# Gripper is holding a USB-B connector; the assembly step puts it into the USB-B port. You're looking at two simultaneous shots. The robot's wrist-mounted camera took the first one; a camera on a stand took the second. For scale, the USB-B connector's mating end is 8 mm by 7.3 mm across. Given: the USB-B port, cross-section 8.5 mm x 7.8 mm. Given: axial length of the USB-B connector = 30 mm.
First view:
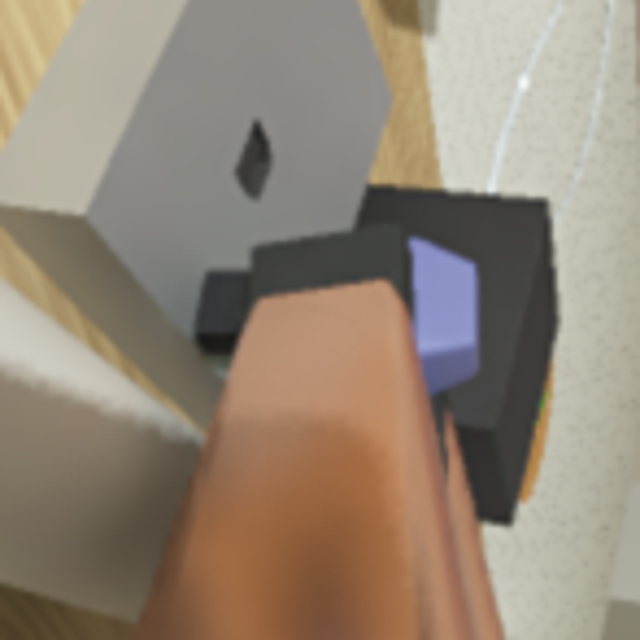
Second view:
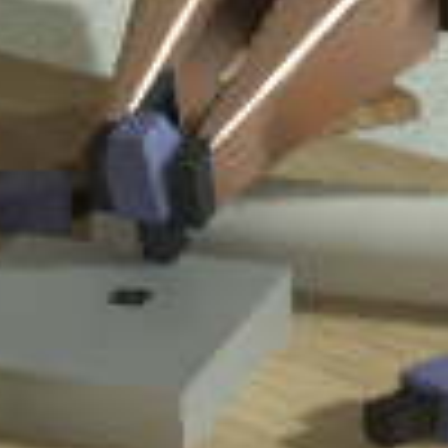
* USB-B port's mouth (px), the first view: [255, 163]
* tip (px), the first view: [206, 317]
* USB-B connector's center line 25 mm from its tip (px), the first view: [431, 320]
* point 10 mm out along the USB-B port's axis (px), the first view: [331, 169]
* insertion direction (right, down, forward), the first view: [-0.94, -0.07, 0.35]
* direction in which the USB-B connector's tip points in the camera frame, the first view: [-0.99, 0.02, 0.14]
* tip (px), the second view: [165, 253]
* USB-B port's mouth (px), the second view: [128, 297]
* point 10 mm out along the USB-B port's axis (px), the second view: [127, 249]
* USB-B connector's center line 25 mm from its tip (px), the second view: [140, 146]
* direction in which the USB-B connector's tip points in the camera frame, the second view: [0.23, 0.83, 0.51]
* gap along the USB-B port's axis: 1 mm
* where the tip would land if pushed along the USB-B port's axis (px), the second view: [166, 257]
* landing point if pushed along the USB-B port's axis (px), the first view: [198, 316]

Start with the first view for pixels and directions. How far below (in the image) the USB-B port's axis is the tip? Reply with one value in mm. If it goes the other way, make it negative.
18

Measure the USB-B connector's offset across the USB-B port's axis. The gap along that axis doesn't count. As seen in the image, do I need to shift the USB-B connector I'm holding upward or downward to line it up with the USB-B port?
upward

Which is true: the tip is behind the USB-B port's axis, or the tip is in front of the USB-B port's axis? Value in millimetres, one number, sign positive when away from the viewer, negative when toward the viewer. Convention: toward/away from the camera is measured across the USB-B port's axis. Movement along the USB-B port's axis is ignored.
-10

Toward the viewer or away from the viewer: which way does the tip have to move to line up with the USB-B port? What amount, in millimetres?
away, 10 mm

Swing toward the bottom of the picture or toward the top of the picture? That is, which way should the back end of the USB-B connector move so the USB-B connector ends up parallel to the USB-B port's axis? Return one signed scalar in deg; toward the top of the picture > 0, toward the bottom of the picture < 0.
-6.5

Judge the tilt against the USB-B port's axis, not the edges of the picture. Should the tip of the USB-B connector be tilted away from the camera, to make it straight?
Yes
